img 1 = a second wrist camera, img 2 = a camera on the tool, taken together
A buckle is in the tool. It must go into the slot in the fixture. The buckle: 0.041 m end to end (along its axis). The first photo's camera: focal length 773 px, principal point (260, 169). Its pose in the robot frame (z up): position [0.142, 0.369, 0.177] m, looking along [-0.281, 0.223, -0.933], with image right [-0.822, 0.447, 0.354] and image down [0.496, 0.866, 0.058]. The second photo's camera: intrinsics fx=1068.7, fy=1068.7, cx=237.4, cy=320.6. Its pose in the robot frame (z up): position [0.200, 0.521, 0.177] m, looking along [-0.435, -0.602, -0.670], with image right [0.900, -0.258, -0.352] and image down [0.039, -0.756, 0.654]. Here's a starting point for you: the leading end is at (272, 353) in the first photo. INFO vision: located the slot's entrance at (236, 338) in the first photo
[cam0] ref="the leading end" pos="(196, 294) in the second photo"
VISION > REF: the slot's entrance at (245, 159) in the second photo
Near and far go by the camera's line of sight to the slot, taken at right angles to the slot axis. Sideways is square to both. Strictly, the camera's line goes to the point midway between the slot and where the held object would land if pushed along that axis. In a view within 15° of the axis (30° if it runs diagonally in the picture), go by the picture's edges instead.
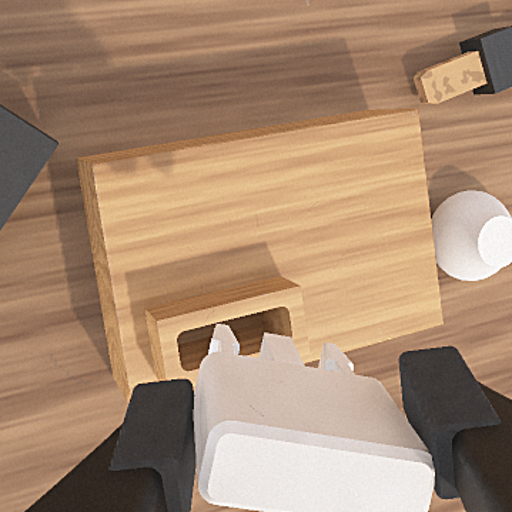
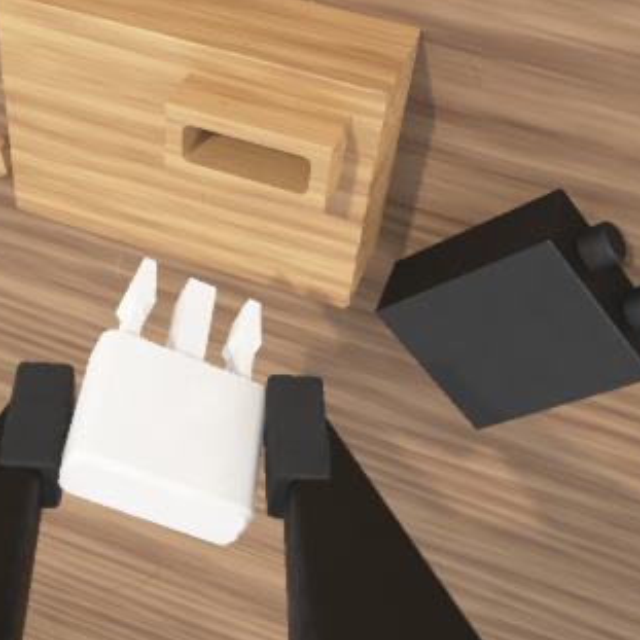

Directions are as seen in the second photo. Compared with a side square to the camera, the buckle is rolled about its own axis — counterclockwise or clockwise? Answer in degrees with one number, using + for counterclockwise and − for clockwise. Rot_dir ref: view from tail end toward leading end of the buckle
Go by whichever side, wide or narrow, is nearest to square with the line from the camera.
-14.2
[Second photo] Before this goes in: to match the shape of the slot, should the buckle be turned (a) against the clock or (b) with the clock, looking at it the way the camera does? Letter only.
a
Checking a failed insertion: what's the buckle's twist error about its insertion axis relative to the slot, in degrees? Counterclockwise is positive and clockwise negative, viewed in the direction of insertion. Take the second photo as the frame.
-20.2°
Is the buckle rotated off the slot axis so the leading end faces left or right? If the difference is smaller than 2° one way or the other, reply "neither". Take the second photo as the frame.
Left
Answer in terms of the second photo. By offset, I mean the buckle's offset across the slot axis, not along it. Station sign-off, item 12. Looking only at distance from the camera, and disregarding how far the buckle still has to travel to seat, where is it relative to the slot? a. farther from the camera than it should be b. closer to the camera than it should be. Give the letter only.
a
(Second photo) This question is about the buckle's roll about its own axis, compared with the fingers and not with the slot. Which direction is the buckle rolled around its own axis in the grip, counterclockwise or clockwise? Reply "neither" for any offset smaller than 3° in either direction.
Clockwise
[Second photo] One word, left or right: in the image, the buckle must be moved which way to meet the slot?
left
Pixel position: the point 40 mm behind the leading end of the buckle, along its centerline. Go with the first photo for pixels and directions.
(320, 478)
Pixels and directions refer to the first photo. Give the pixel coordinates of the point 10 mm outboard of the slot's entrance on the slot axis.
(253, 352)
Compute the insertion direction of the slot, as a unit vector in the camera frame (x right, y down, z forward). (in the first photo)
[-0.35, -0.06, 0.93]
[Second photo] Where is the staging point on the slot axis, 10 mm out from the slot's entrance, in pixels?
(224, 192)
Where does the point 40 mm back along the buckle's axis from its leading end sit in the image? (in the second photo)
(155, 499)
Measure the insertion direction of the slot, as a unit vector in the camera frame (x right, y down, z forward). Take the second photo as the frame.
[0.35, -0.65, 0.67]
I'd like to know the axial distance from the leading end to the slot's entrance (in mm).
28.8 mm
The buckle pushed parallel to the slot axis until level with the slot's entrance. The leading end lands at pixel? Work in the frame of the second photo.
(257, 191)
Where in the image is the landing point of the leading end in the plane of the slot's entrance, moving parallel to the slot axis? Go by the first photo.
(218, 312)
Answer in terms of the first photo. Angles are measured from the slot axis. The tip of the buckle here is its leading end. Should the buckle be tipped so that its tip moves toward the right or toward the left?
Its tip should move toward the left.
